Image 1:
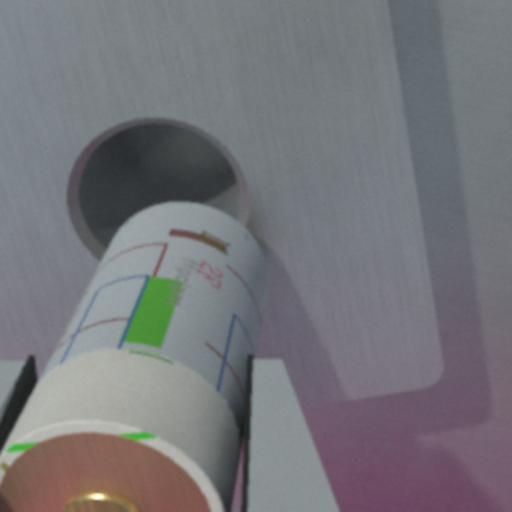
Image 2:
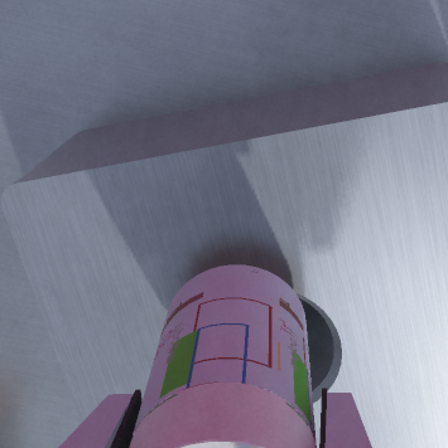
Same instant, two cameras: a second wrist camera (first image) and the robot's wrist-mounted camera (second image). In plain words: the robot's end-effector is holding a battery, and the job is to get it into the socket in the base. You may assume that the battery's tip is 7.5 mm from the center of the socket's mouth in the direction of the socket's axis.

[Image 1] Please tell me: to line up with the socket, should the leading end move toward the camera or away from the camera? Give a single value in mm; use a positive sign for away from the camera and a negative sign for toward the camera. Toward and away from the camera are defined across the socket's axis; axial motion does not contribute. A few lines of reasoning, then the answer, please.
Image 1: leading end at (187, 274), socket at (158, 202)
Image 2: leading end at (236, 327), socket at (267, 353)
Let g be the gap along the axis, d the offset away from image 1's camera, and s the offset to the right in image 1
s ≈ 8.9 mm
In image 1 it looks 12.3 mm out along the axis: 0.46 g + 0.88 d - 0.05 s = 12.3
In image 2 it looks -4.9 mm out along the axis: 0.56 g - 0.83 d - 0.04 s = -4.9
Solving: g = 7.5 mm, d = 10.6 mm
=> -10.6
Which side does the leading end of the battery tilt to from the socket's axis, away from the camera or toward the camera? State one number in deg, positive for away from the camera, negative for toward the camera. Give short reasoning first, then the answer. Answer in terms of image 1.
If it were straight, the battery would be seen about 32° from end-on
It's seen about 34° from end-on
Its back end leans 34 - 32 = 2° away from the camera, so its leading end points toward the camera
=> -2
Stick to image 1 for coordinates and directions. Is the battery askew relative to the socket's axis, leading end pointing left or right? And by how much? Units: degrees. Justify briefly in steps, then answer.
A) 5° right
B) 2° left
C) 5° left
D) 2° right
Leading end at (187, 274)
50 mm back along its center line: (125, 460)
If it were straight, that would be at (155, 458)
The difference has a component of 28.8 px left
At about 6.88 px/mm, that's 28.8 / 6.88 = 4.2 mm
Its back end leans asin(4.2 / 50) = 5° that way, so its leading end points right
=> A
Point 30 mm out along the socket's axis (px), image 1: (136, 282)
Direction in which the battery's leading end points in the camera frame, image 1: [0.09, -0.33, 0.94]
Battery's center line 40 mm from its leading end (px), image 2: (225, 439)
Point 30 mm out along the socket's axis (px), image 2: (254, 433)
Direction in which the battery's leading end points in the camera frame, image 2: [-0.09, -0.30, 0.95]
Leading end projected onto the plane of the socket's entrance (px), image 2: (240, 310)
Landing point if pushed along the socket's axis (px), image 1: (190, 255)
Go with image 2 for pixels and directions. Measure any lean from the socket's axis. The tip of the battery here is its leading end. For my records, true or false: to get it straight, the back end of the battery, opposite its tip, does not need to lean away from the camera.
False
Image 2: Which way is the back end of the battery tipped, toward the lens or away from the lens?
Toward the lens
